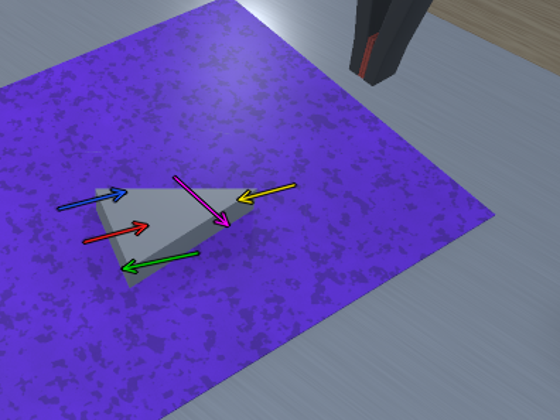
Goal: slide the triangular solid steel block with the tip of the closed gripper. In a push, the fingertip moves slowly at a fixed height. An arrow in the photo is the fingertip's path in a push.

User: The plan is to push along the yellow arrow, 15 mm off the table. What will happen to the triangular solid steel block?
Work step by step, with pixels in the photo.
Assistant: The push goes from (294, 185) to (239, 199).
In the photo, it goes mostly left.
The center of mass is at (161, 224).
The push's line passes through the center of mass.
Pushing left, through the center of mass, slides it with almost no turn.
Answer: It slides along with almost no turn.
